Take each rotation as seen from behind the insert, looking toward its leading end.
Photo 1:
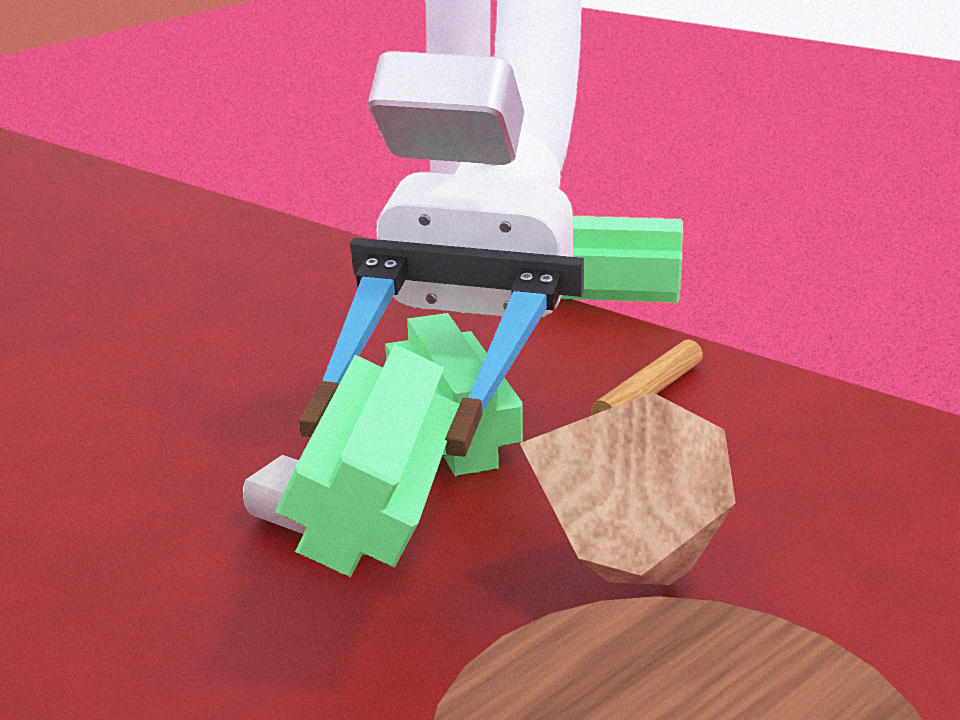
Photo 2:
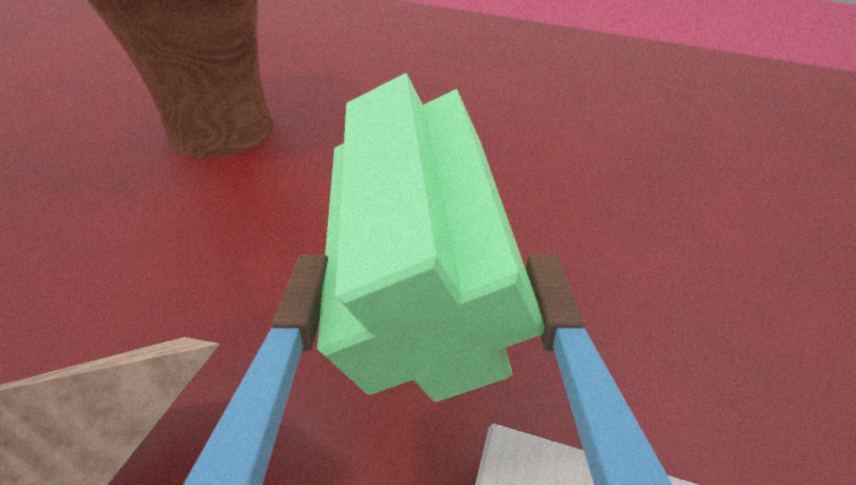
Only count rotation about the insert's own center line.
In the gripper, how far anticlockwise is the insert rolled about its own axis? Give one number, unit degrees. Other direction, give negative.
24.9
